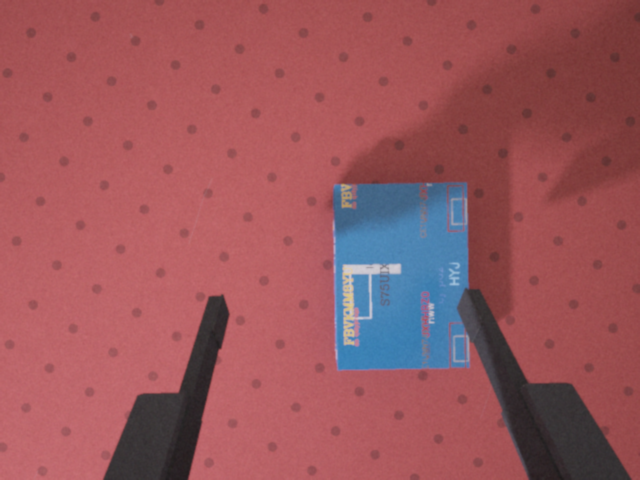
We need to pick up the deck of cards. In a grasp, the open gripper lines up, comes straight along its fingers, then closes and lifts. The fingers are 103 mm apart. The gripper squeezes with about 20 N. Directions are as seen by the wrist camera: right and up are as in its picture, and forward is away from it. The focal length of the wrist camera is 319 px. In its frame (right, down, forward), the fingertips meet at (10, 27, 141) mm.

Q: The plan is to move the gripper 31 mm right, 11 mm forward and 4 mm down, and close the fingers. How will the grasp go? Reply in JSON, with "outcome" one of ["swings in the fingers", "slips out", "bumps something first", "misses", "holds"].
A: {"outcome": "misses"}
